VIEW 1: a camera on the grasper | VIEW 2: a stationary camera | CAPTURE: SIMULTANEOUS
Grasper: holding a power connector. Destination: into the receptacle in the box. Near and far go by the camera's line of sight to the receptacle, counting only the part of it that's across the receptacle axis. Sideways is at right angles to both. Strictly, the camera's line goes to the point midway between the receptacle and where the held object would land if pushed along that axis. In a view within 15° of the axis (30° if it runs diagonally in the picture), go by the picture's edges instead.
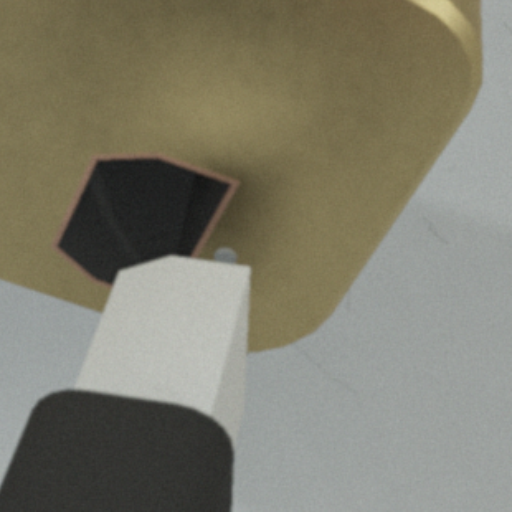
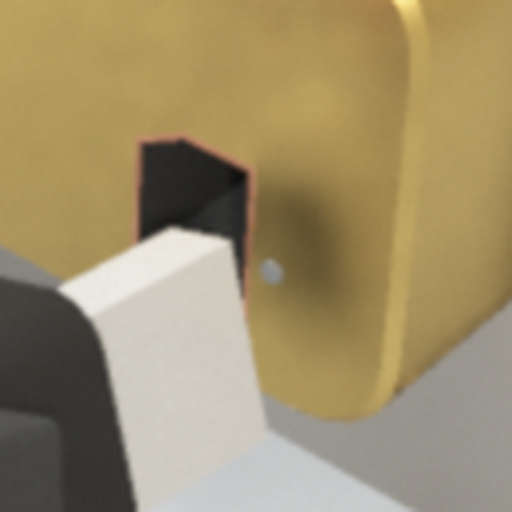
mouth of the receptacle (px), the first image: x=137, y=224
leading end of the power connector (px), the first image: x=184, y=329
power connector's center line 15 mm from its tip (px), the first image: x=139, y=475
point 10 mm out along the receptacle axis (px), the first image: x=113, y=314
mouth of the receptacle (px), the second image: x=191, y=228
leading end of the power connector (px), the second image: x=201, y=327
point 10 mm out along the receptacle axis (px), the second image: x=114, y=283
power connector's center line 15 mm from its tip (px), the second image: x=70, y=401
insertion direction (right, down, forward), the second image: [0.70, -0.41, 0.59]
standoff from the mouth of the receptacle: 0.69 cm
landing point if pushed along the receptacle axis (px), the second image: x=254, y=288
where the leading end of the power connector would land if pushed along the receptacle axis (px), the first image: x=197, y=267

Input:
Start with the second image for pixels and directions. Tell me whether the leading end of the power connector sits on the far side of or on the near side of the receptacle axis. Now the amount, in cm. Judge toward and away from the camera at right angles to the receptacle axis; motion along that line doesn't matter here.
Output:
near side, 0.19 cm

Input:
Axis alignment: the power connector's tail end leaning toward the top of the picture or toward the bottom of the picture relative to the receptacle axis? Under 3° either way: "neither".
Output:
up

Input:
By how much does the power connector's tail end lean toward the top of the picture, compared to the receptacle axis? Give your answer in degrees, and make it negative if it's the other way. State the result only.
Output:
6

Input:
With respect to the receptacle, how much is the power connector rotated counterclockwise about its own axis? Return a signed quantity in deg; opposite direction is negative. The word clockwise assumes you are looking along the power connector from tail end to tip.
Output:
20

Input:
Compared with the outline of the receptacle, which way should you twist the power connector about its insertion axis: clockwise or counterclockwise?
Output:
Twist it clockwise.

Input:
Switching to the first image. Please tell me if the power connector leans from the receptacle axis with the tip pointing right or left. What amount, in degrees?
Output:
right, 4°

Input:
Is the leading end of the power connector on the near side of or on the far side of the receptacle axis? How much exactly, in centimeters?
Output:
far side, 0.40 cm

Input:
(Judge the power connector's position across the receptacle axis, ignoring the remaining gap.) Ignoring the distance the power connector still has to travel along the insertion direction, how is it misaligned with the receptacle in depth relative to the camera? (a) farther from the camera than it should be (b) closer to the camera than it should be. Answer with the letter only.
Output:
a
